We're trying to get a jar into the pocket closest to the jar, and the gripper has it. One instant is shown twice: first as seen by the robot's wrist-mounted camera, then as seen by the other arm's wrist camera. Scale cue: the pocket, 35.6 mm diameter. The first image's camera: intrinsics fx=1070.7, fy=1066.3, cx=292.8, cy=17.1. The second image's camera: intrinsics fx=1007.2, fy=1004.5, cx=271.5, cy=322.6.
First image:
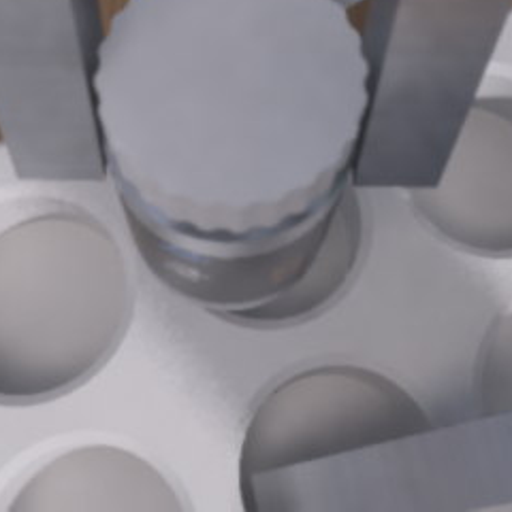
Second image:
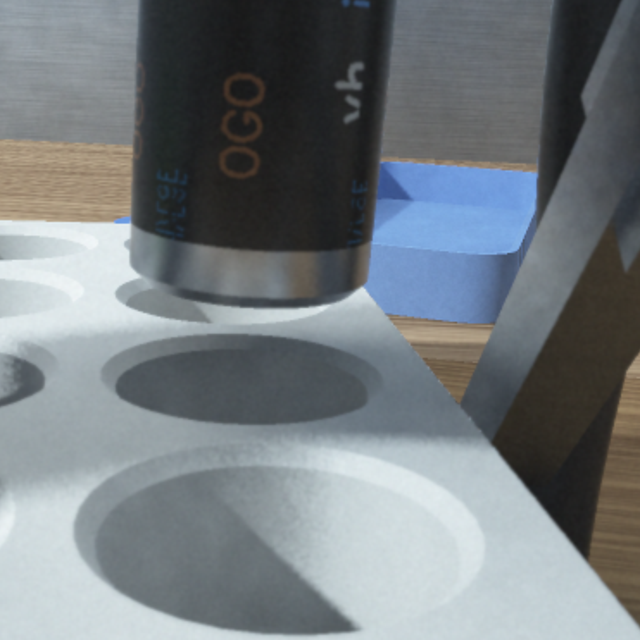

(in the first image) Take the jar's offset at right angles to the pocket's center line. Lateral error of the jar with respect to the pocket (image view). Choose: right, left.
Left
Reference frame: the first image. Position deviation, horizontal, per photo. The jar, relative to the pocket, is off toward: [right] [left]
Left
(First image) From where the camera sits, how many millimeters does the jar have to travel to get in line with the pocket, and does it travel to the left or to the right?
7.2 mm, to the right
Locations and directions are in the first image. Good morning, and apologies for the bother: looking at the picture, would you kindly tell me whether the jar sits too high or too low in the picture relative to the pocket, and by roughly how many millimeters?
Too low, by 1.2 mm
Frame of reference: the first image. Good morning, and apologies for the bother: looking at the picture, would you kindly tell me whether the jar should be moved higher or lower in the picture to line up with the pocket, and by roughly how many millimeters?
Higher, by 1.2 mm
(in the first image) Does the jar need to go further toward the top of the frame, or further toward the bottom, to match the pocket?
Further toward the top
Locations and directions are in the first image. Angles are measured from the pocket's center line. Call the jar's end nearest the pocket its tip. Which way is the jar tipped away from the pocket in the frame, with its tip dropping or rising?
dropping
